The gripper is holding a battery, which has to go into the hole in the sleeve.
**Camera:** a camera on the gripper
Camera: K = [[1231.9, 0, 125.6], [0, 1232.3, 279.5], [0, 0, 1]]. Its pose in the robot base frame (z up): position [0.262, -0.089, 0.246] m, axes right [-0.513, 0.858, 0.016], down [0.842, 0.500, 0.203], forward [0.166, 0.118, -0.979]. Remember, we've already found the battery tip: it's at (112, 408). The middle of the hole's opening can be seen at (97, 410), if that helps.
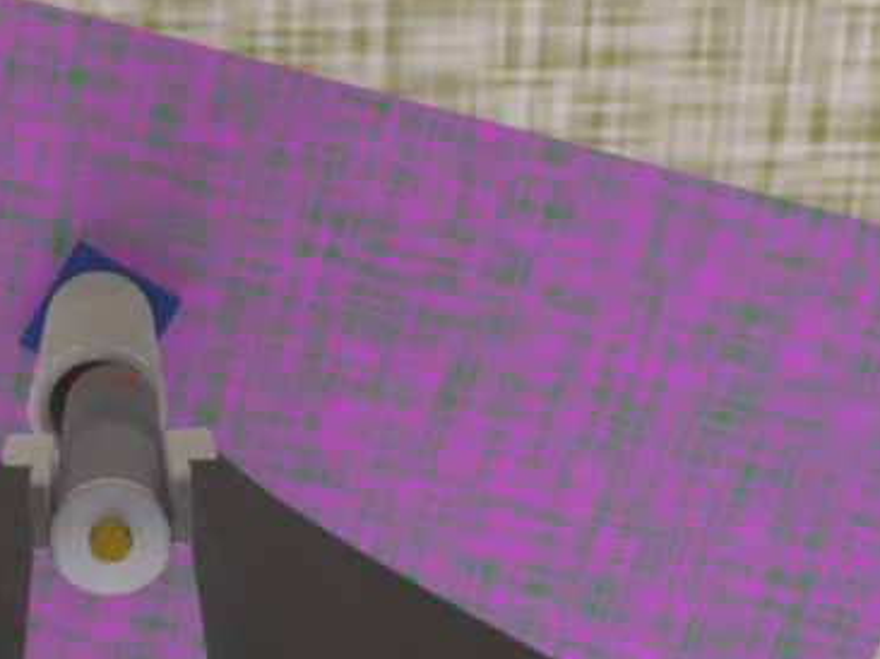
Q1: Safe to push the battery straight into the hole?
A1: No. Move the battery 2.2 mm to the left and 0.9 mm away from the viewer. Then slide it straight in.
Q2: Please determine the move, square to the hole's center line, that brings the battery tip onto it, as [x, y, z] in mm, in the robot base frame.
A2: [1.9, -1.4, 0.0]
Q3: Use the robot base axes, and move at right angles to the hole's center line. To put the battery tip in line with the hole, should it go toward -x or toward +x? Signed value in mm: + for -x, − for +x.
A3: -1.9
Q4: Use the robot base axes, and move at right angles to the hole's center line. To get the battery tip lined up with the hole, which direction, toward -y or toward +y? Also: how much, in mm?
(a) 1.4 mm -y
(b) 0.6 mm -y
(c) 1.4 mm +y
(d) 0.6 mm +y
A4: a
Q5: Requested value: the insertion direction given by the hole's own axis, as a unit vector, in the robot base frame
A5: [0.00, 0.00, -1.00]
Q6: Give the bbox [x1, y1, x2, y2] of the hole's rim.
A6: [48, 363, 147, 457]
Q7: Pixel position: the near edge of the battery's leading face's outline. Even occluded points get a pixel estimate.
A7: (112, 363)
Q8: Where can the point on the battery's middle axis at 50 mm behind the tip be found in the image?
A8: (110, 539)
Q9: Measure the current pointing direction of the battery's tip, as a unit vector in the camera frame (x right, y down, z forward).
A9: [-0.01, -0.20, 0.98]
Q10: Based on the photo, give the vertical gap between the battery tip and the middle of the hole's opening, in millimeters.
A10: 1.4 mm
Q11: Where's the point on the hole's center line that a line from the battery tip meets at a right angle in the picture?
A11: (97, 413)
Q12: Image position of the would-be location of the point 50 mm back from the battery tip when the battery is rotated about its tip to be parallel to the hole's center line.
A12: (114, 540)
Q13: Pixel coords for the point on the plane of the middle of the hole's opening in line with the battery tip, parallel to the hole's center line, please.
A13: (111, 405)
